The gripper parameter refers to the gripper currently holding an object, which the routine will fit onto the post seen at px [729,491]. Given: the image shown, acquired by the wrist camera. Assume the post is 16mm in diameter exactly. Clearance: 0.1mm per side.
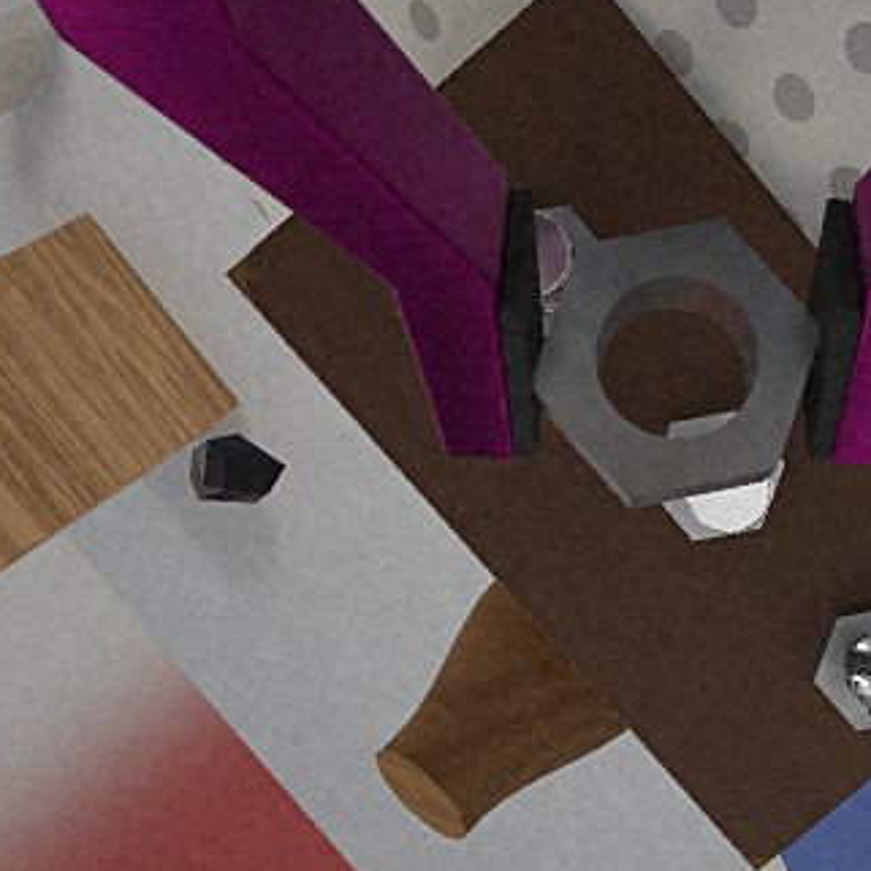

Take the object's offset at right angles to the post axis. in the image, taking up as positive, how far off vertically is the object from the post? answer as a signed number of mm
+19.7 mm
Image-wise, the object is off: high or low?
High
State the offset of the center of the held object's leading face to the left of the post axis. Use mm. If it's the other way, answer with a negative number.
12.1
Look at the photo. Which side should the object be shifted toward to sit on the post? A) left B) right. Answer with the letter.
B
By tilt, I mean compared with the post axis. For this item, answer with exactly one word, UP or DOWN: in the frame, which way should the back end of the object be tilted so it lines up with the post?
DOWN
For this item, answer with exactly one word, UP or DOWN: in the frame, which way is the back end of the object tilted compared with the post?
UP
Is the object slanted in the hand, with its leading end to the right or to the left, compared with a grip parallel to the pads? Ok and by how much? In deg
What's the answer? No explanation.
0°
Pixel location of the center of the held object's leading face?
(672, 381)
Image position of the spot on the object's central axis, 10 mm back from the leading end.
(676, 364)
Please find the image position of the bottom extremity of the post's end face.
(729, 531)
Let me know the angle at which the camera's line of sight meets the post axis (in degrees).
6
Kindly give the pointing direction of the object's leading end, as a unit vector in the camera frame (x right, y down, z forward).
[-0.06, 0.05, 1.00]
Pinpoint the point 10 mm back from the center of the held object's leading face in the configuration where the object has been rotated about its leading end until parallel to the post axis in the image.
(675, 381)
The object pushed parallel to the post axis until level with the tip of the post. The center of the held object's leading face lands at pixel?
(662, 382)
